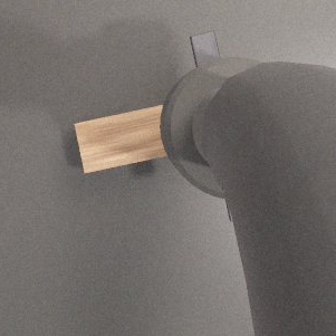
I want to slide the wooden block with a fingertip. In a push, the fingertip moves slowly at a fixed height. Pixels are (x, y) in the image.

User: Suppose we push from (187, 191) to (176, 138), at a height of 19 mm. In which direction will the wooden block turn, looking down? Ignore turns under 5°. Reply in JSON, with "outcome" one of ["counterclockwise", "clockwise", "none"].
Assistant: {"outcome": "counterclockwise"}
